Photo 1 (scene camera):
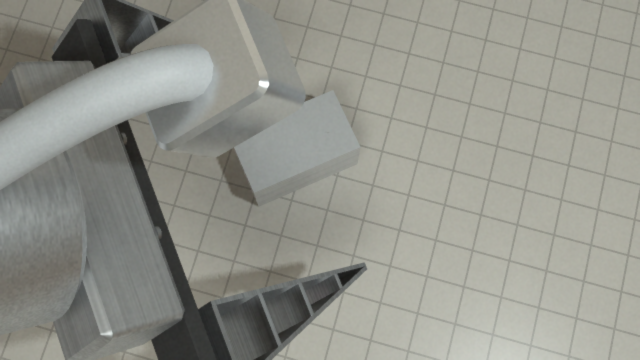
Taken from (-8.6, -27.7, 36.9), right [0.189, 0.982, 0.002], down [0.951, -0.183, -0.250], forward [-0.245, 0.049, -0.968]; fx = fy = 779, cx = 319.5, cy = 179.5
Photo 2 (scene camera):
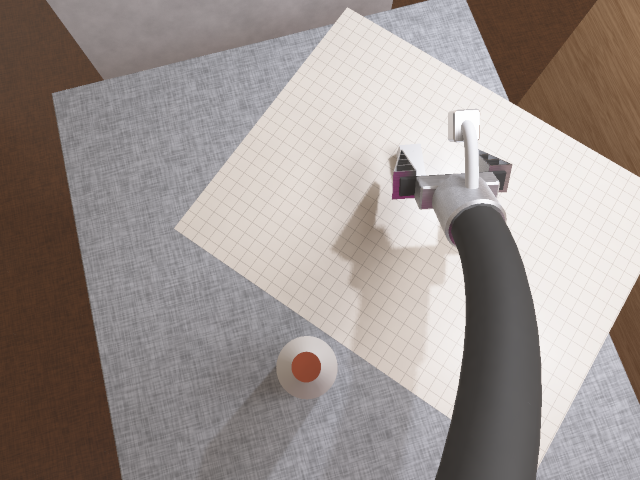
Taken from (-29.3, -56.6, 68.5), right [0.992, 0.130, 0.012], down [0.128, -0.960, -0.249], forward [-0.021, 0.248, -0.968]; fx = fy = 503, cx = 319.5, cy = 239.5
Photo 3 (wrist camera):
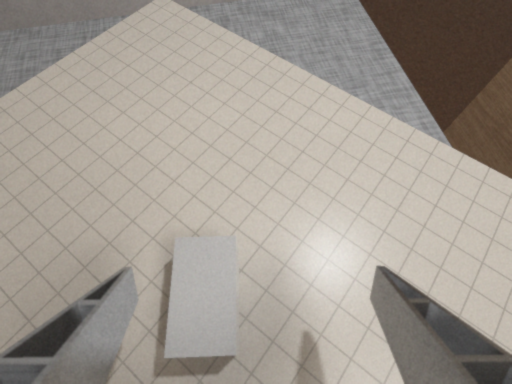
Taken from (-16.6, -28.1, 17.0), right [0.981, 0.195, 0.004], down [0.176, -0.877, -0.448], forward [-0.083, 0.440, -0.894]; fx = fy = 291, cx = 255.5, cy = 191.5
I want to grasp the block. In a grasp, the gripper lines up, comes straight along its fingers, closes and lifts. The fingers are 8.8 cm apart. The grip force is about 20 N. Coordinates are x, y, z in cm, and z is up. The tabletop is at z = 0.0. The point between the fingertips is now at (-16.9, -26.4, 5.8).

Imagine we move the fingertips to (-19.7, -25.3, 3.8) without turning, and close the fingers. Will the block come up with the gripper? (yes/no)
no
